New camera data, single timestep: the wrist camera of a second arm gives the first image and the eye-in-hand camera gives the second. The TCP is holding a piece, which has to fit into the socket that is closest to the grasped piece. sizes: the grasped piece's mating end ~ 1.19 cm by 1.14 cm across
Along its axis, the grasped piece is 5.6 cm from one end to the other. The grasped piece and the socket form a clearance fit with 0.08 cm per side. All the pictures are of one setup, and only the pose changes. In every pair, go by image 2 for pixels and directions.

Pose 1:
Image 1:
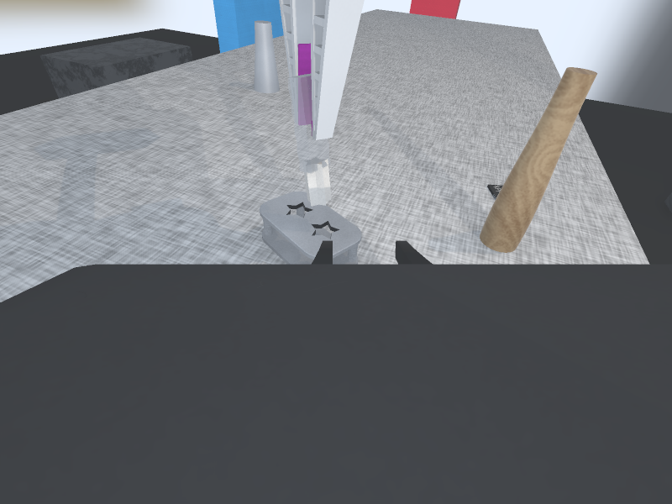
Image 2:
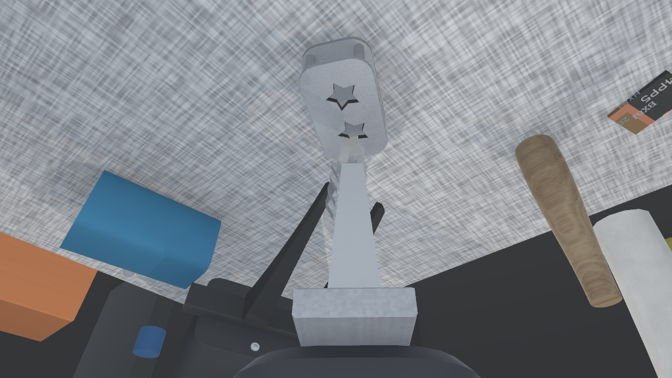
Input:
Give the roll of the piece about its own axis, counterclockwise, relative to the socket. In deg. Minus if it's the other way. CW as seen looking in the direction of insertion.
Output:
11.1

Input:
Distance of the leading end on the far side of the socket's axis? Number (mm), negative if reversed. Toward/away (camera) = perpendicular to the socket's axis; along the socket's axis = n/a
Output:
-5

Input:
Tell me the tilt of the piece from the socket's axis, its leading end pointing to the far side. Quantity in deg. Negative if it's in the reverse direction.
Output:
11.2
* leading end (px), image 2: [351, 145]
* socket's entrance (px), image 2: [353, 132]

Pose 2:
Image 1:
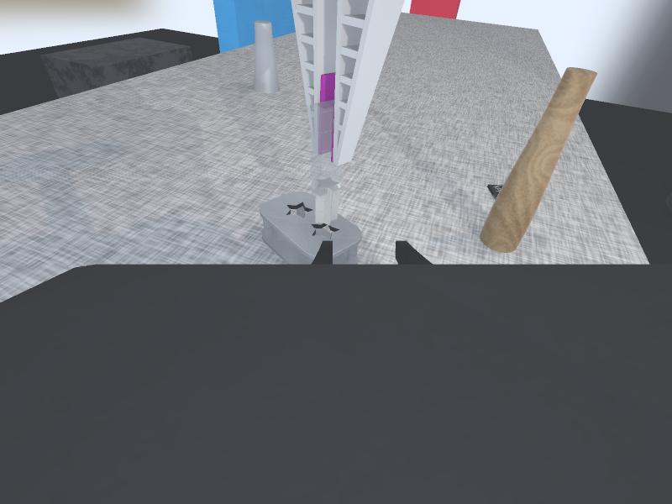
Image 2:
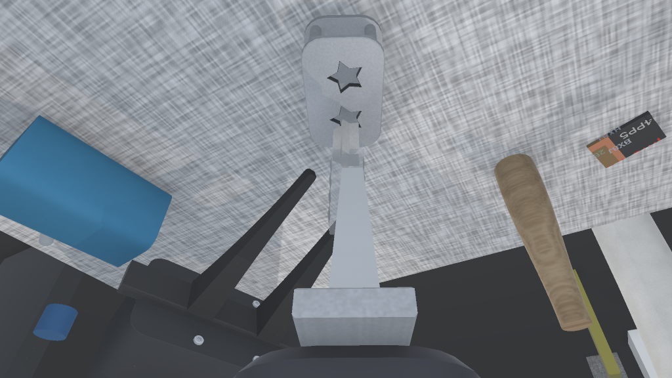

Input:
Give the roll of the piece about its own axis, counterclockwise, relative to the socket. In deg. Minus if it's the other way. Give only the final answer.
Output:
0.0

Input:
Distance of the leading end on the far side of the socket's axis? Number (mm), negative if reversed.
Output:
0

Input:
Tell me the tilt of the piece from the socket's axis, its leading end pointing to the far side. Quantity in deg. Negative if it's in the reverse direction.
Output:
0.0
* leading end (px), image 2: [347, 128]
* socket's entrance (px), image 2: [347, 119]

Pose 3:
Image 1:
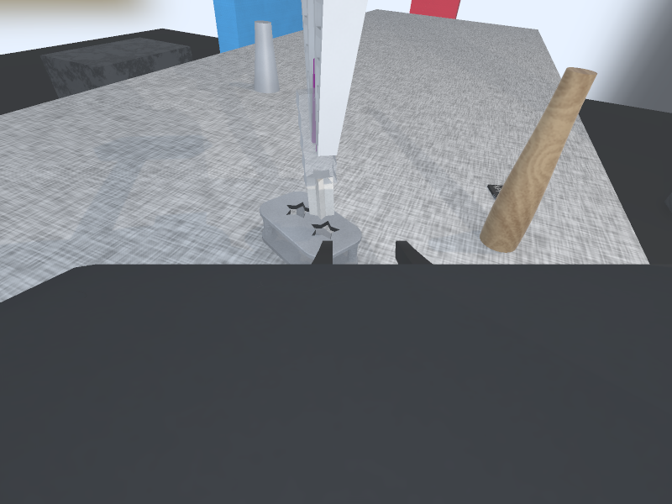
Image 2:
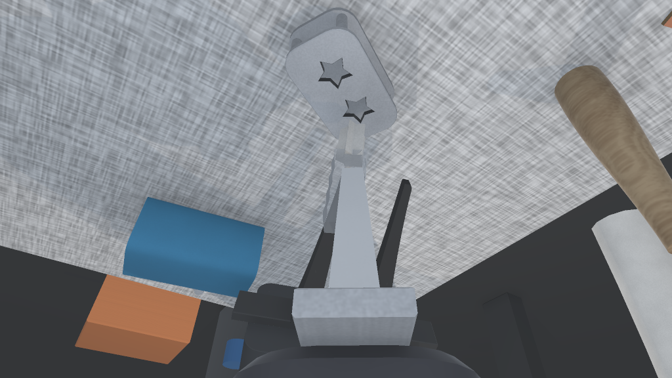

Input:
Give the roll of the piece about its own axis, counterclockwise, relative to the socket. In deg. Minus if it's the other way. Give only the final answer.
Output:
-27.5

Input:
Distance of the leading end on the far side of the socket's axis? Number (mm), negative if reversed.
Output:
2

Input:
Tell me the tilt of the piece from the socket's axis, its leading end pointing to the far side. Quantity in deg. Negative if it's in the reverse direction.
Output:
0.7
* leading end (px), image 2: [354, 129]
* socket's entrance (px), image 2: [357, 109]
